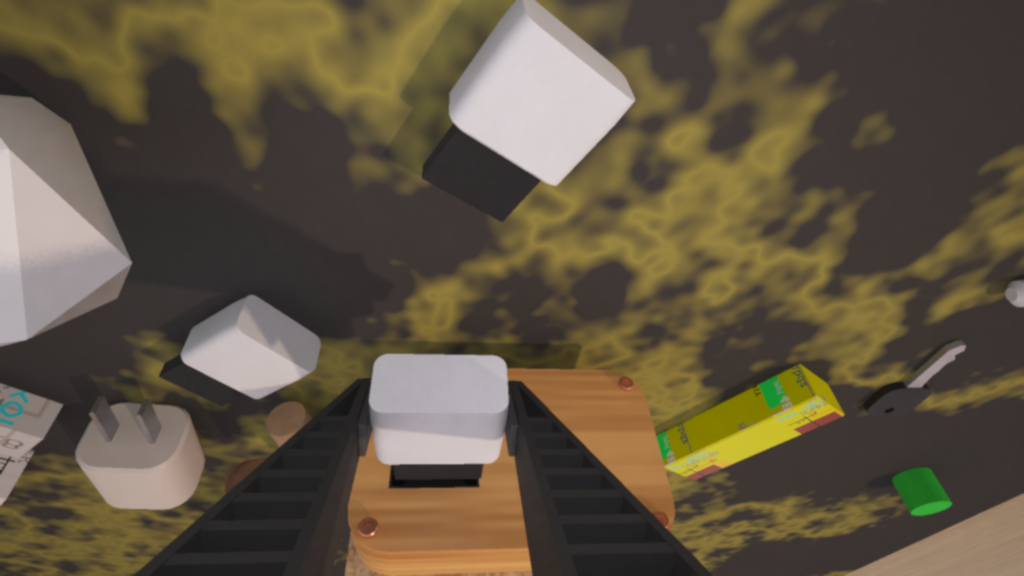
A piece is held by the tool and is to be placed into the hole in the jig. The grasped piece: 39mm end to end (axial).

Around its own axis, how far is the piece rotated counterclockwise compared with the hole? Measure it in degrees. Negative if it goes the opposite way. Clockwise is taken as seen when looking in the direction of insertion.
0
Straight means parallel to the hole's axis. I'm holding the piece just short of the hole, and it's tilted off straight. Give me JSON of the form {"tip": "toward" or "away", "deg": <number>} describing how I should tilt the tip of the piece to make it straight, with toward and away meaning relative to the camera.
{"tip": "toward", "deg": 2}
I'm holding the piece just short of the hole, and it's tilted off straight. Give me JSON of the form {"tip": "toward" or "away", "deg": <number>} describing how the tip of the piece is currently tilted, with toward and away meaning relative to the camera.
{"tip": "away", "deg": 2}
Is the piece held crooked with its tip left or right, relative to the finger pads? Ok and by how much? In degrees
Right, 1 deg
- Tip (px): (439, 463)
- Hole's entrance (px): (435, 469)
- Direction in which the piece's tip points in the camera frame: [-0.11, 0.66, 0.74]
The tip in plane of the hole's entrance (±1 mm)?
No
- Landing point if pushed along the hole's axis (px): (438, 470)
